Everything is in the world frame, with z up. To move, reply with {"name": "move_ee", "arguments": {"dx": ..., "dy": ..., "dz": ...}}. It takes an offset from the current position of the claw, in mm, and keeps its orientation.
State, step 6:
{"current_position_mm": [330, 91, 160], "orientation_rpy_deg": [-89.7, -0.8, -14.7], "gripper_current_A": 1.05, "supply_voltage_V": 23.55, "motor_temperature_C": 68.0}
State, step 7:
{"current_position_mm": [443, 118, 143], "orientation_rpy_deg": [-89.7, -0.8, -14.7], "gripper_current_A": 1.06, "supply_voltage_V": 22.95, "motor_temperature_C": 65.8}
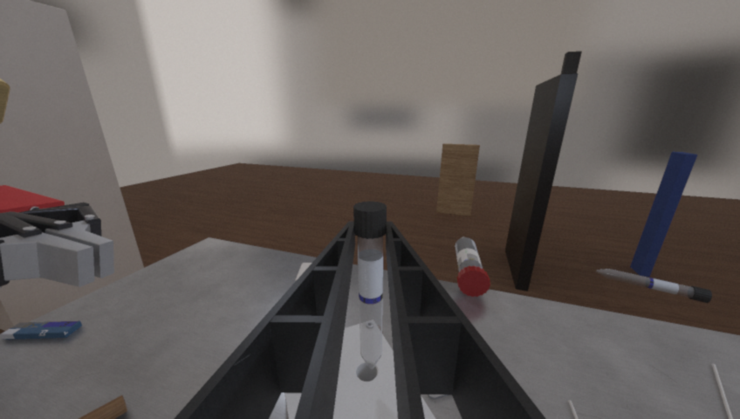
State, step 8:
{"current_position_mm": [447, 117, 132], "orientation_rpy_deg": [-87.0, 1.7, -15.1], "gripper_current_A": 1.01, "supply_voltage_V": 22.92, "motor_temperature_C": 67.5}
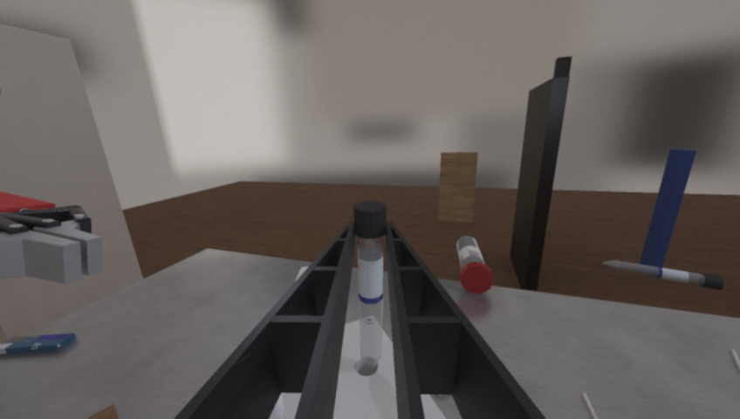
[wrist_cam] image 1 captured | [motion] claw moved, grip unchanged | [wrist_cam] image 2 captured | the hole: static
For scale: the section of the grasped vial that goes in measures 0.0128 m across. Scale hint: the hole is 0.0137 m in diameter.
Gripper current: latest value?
1.01 A
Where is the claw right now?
[447, 117, 132]
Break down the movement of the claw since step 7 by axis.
[4, -1, -11]
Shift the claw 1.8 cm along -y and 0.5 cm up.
{"name": "move_ee", "arguments": {"dx": 0, "dy": -18, "dz": 5}}
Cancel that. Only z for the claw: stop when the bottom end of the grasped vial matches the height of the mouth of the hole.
{"name": "move_ee", "arguments": {"dx": 0, "dy": 0, "dz": -1}}
